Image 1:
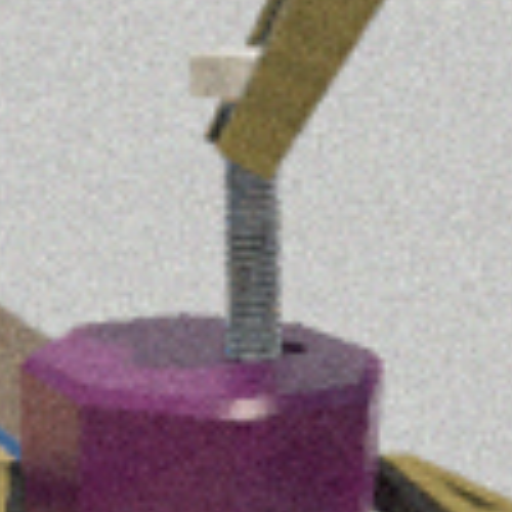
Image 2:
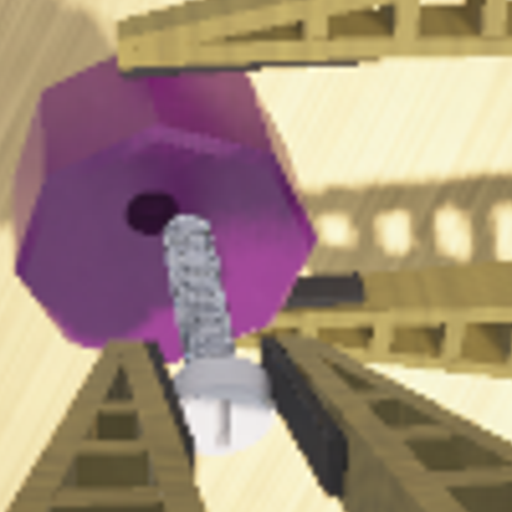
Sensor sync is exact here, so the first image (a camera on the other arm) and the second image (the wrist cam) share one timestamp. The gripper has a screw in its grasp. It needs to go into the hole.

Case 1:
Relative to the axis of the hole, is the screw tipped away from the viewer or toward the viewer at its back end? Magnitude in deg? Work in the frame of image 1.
1° toward

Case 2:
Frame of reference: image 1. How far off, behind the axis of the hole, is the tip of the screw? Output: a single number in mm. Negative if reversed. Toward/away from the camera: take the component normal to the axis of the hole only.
-4.6

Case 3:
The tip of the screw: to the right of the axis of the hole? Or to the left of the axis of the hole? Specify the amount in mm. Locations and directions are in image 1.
2.4 mm left

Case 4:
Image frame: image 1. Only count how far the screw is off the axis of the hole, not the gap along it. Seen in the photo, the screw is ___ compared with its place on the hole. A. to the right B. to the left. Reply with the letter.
B
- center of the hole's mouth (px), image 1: (276, 346)
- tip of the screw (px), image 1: (253, 354)
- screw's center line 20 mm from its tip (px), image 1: (250, 159)
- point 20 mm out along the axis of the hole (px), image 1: (281, 158)
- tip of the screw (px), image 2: (186, 232)
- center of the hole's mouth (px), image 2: (152, 213)
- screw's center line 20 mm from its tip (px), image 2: (208, 348)
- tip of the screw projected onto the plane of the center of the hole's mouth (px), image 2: (186, 231)
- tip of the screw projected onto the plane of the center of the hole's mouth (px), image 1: (253, 356)

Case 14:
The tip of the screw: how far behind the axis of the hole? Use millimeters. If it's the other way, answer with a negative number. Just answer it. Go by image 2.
3.6

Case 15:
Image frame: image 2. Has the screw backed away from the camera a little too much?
Yes
